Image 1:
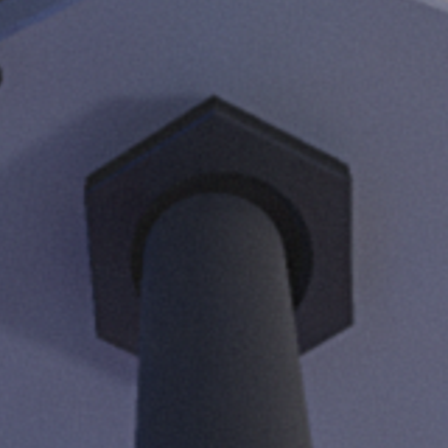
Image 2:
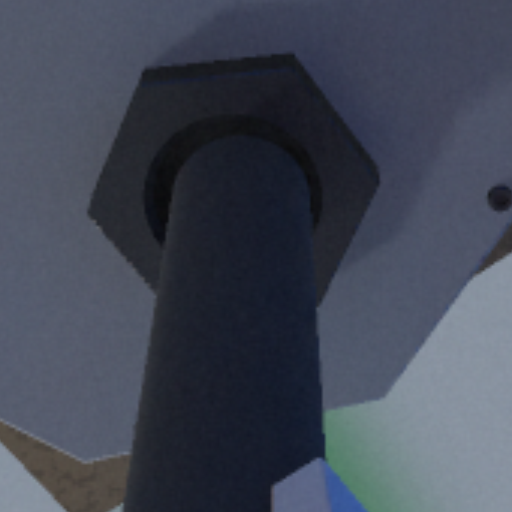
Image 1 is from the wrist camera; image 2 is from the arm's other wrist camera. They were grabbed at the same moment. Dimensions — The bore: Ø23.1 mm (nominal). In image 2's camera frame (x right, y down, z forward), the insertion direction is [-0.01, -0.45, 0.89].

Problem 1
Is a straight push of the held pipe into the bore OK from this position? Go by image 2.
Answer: Not yet. Shift the held pipe 1.2 mm left. Then slide it straight in.
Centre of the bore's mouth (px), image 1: (221, 261)
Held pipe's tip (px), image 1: (213, 261)
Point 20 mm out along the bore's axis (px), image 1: (225, 315)
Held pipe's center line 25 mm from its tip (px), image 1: (217, 331)
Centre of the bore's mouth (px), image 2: (233, 200)
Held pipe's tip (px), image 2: (241, 201)
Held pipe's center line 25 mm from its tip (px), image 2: (237, 272)
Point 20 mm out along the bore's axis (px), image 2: (229, 255)
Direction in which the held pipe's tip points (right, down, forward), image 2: [-0.01, -0.45, 0.90]
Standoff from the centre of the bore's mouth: 1.2 mm
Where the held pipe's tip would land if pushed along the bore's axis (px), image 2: (241, 198)
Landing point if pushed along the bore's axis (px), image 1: (213, 258)
